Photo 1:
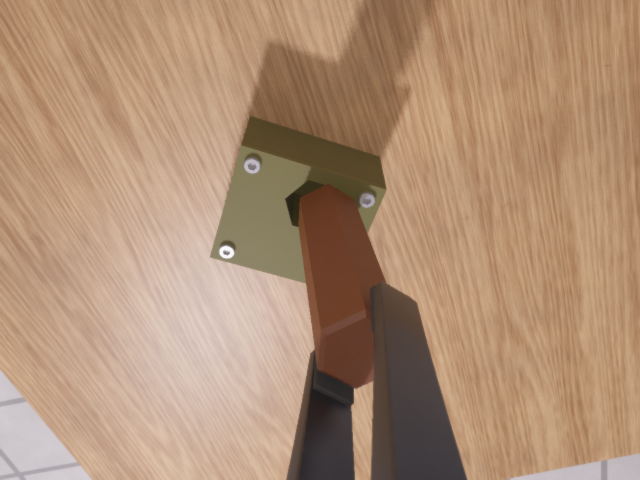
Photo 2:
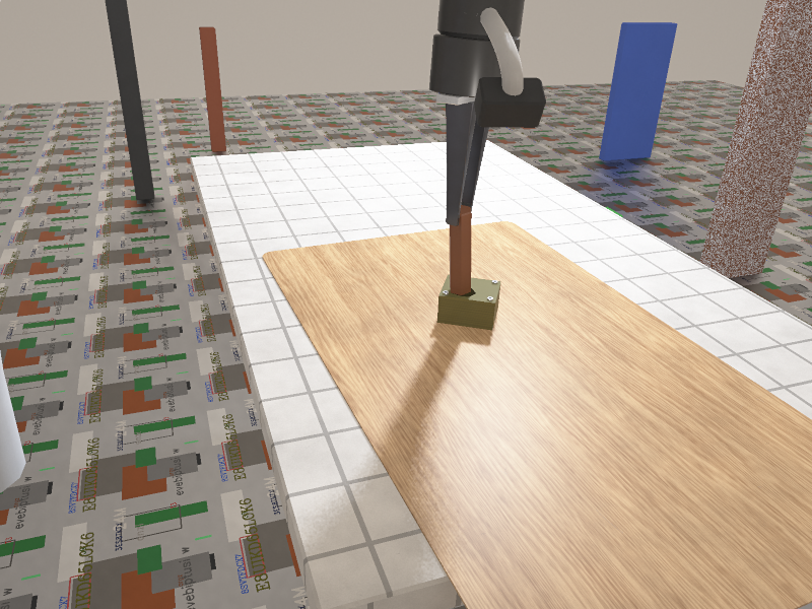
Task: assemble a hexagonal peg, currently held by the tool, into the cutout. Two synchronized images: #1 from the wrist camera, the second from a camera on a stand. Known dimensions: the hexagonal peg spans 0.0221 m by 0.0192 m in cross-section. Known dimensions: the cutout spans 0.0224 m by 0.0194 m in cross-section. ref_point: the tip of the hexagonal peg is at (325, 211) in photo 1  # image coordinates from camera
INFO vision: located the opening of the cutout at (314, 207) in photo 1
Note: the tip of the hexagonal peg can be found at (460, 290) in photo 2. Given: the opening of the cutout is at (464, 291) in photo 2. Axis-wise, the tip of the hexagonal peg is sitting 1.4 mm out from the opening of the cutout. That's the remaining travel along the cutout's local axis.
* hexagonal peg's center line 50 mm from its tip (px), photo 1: (343, 280)
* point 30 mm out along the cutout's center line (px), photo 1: (313, 253)
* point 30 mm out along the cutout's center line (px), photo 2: (466, 262)
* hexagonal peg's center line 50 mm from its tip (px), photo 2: (460, 243)
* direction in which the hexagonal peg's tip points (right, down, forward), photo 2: [0.05, 0.82, 0.57]
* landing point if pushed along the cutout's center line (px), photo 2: (460, 291)
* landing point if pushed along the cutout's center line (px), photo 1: (325, 209)
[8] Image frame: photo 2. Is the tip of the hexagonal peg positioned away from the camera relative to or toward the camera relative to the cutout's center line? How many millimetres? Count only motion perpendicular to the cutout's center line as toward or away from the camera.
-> away, 0.1 mm
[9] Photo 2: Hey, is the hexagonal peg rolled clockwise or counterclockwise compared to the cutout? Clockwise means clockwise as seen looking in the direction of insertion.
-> clockwise
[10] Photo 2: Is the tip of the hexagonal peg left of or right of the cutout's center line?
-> left
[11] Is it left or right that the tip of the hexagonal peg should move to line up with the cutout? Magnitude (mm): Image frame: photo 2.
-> right, 4.0 mm
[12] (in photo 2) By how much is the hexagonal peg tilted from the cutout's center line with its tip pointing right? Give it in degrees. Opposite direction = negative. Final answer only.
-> 4
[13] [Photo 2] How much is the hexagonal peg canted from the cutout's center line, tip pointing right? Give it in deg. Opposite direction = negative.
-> 4
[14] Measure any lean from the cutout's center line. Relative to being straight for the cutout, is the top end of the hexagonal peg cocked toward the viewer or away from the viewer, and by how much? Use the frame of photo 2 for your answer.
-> Toward the viewer, 7°
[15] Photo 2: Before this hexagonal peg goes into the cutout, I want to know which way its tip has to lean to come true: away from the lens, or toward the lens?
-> Toward the lens
